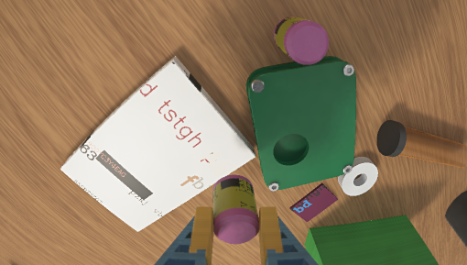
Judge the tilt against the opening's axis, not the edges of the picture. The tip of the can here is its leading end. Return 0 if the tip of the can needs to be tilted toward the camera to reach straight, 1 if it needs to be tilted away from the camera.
1
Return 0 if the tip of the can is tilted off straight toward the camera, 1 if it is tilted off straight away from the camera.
0
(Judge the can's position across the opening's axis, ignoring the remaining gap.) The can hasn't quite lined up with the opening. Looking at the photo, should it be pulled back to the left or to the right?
It should be pulled back to the right.
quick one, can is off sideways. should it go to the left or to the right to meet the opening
to the right
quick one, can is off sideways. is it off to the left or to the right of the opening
to the left
